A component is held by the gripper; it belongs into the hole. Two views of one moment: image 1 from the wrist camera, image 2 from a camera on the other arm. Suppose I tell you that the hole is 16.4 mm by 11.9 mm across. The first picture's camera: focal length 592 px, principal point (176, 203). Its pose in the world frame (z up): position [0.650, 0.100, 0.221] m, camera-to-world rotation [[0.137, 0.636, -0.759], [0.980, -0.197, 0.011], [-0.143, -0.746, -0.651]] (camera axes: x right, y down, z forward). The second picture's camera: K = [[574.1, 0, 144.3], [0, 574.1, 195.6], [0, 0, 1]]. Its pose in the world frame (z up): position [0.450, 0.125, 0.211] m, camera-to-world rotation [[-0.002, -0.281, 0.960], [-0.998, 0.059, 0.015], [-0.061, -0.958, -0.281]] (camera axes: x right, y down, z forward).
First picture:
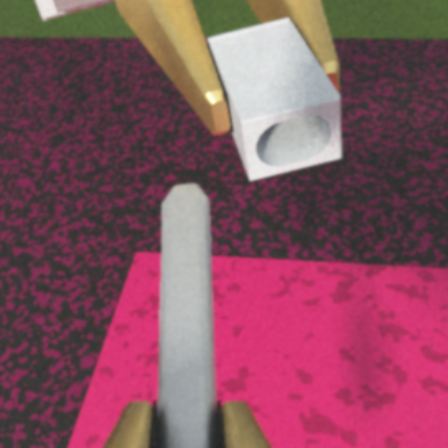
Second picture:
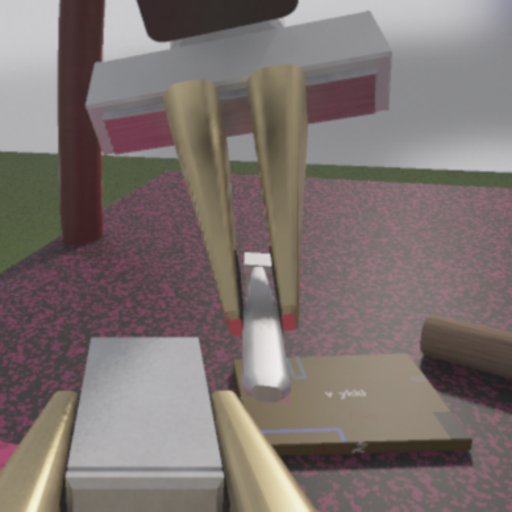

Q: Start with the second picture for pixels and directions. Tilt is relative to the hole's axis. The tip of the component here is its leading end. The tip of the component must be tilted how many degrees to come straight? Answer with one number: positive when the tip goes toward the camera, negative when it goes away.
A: -10.9°
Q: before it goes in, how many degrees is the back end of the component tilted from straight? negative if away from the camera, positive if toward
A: -10.9°
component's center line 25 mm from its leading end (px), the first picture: (186, 290)
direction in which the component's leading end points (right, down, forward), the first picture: [0.01, -0.80, 0.61]
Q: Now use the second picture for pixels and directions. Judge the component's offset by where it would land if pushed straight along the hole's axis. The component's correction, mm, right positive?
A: -23.3 mm
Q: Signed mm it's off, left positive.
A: -23.3 mm
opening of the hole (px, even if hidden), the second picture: (144, 373)
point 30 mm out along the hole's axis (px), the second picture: (144, 307)
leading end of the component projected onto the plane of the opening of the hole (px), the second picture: (267, 395)
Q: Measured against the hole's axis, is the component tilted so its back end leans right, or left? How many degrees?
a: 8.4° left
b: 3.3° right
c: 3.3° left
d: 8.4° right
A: d
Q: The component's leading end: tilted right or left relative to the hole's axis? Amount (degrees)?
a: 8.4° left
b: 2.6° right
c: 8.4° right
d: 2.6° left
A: a
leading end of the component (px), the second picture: (266, 393)
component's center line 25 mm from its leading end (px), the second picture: (263, 349)
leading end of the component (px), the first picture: (185, 189)
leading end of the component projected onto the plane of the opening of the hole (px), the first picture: (185, 187)
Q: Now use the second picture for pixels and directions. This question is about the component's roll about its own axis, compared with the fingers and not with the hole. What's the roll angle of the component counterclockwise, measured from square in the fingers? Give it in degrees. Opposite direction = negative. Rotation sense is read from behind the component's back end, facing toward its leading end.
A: 10.9
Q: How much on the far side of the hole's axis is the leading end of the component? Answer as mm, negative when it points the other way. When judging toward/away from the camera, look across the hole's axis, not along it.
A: 9.5
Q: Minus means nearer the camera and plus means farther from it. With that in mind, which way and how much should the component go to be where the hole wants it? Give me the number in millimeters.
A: -9.5 mm
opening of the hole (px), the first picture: (293, 141)
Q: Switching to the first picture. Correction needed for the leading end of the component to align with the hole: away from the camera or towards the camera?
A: towards
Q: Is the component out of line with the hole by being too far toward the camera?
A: No
